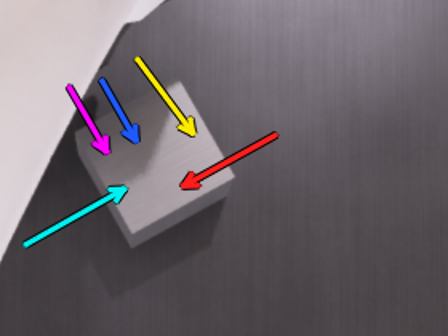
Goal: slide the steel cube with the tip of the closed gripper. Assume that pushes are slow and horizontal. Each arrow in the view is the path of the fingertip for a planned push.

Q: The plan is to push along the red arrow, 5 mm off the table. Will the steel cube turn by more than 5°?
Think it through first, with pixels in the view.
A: The push goes from (275, 135) to (183, 186).
In the view, it goes mostly left.
The center of mass is at (153, 165). Projected to the push's height, it's at (152, 173).
The push's line passes below the center of mass.
Pushing left, below the center of mass, turns it clockwise.
Answer: Yes.
